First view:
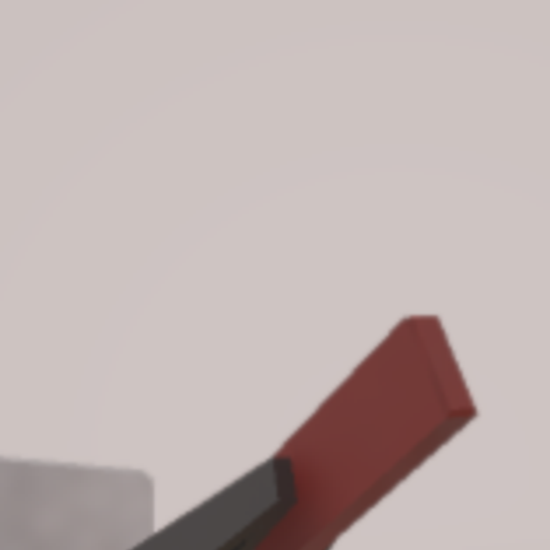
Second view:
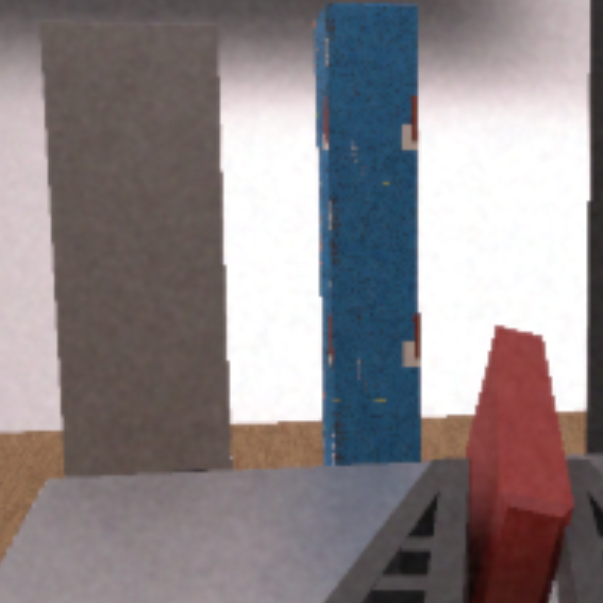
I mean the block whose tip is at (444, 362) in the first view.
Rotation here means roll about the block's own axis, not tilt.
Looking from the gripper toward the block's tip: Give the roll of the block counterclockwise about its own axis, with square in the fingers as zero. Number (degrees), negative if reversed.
-13
